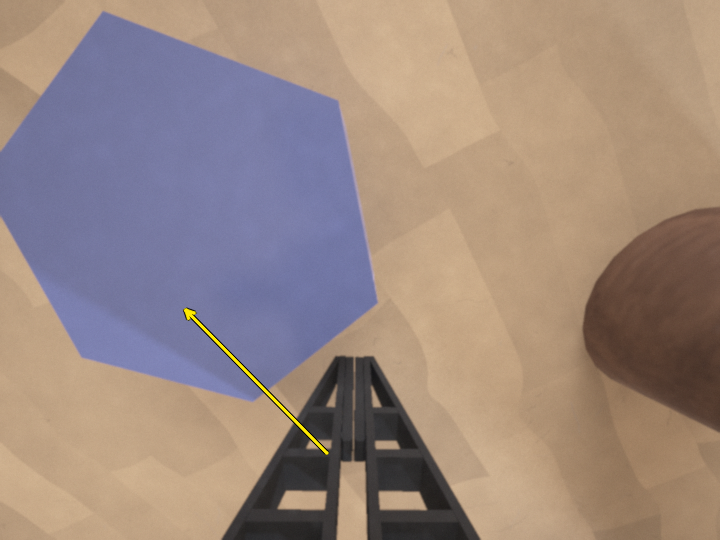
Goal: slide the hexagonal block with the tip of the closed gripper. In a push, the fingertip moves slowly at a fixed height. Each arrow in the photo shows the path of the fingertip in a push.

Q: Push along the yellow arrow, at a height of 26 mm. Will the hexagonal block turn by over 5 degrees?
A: Yes.
